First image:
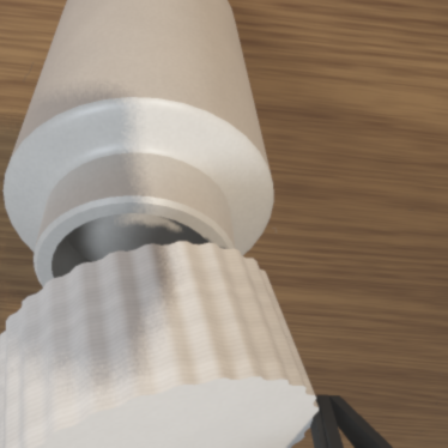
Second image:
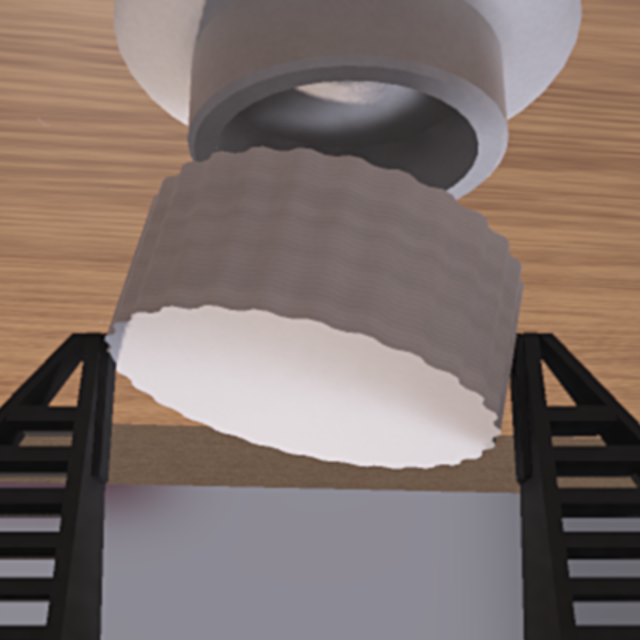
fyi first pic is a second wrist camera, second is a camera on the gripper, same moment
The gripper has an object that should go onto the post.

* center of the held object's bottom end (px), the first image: (140, 327)
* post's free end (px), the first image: (135, 271)
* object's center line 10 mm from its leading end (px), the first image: (152, 394)
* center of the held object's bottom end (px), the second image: (334, 261)
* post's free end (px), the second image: (347, 157)
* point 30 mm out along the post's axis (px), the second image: (349, 393)
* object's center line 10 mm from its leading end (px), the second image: (315, 335)
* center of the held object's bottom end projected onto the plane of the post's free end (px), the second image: (333, 170)
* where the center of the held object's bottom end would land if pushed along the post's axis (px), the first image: (143, 260)
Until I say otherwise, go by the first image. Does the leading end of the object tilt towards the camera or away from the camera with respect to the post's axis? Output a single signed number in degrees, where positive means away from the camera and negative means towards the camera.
-4
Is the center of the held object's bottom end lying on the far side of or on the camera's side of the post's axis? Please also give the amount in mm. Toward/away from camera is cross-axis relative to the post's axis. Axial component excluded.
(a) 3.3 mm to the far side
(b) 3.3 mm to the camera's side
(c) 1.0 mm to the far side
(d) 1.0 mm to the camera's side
b
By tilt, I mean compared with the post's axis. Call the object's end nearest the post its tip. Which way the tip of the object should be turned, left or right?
It should be turned to the right.
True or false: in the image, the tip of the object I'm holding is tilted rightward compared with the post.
False
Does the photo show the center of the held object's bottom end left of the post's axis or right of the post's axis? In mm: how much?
right, 1.4 mm
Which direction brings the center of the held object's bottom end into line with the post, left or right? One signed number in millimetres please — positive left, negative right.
1.4
